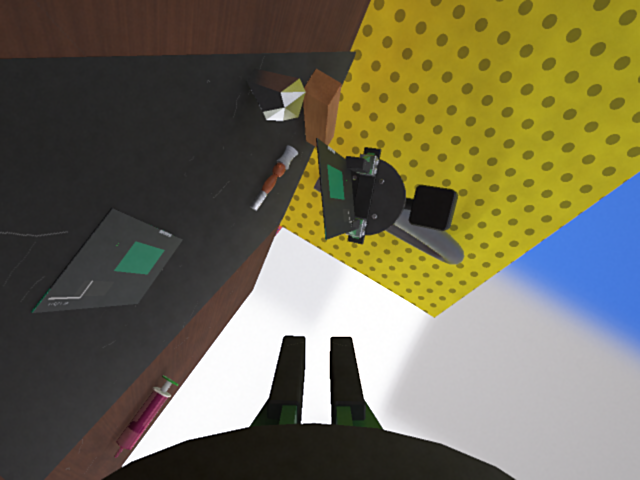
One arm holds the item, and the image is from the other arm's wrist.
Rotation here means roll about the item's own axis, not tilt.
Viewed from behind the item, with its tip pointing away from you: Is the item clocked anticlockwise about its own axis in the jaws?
No
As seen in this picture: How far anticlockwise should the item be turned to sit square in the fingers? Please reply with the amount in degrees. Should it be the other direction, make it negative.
-16
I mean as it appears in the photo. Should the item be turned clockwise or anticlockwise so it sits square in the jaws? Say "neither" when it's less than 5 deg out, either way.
Clockwise
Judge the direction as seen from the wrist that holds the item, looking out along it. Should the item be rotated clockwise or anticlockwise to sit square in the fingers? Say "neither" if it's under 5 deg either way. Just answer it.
Anticlockwise
